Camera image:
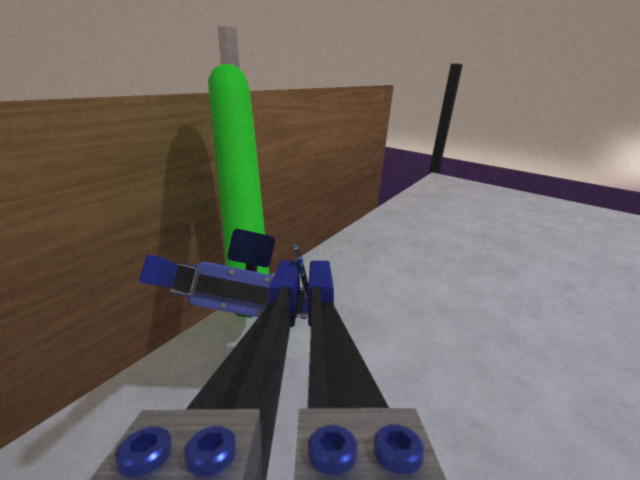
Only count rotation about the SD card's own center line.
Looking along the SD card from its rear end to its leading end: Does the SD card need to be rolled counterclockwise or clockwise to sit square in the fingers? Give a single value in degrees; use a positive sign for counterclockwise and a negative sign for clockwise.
-12
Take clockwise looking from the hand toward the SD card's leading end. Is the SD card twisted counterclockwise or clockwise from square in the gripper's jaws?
counterclockwise
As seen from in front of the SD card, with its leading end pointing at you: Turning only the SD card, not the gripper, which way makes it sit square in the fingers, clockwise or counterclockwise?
counterclockwise
